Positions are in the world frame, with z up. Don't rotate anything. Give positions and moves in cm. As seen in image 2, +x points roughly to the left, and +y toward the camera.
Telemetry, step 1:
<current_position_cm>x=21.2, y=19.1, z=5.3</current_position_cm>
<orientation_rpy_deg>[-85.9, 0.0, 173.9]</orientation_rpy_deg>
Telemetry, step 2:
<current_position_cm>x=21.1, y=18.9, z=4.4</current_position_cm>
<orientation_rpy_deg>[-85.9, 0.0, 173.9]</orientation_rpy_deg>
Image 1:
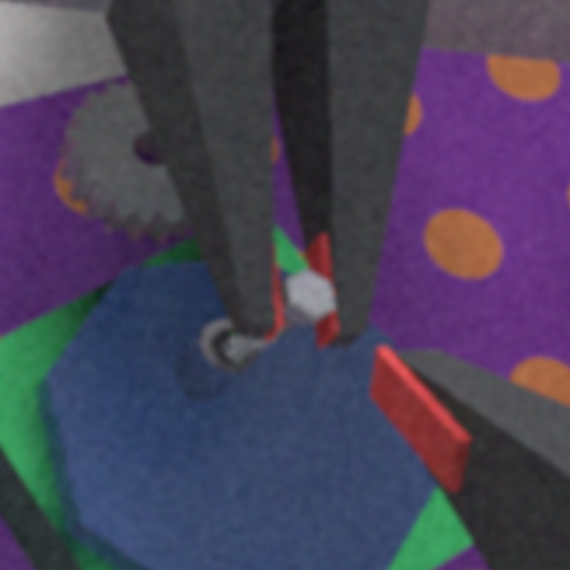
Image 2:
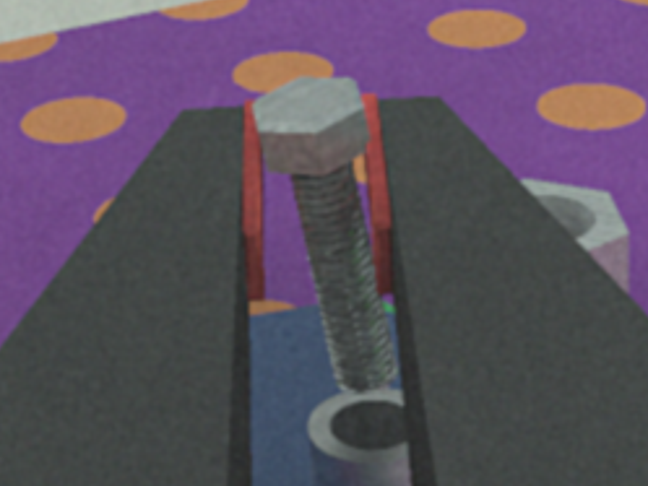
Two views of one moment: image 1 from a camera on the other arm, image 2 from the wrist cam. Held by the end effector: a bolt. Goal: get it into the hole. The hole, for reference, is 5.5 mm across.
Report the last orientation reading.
[-85.9, 0.0, 173.9]

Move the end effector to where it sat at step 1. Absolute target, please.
x=21.2, y=19.1, z=5.3
